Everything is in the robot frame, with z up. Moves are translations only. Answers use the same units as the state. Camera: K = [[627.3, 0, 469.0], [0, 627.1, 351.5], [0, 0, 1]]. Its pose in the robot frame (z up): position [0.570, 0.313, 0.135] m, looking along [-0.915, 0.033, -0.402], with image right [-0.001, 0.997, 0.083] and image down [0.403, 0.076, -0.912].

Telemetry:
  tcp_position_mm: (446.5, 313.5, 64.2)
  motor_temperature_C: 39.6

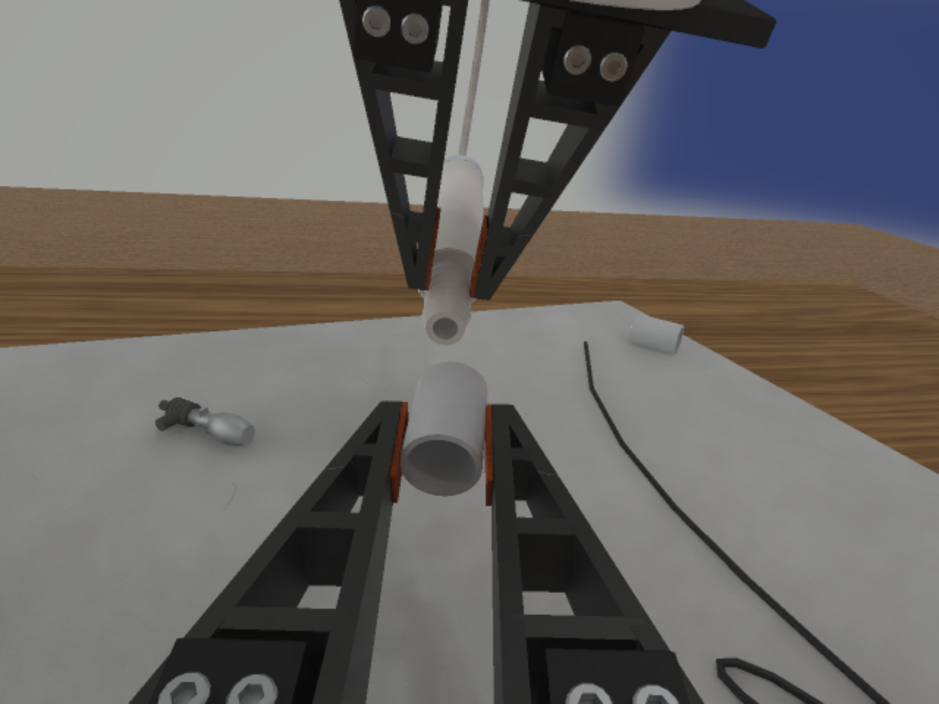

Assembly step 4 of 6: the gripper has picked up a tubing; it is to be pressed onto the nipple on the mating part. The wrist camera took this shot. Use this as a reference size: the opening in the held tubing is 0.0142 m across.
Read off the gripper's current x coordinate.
446.5
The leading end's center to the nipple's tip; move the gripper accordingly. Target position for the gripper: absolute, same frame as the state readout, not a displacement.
(419.4, 310.4, 69.0)
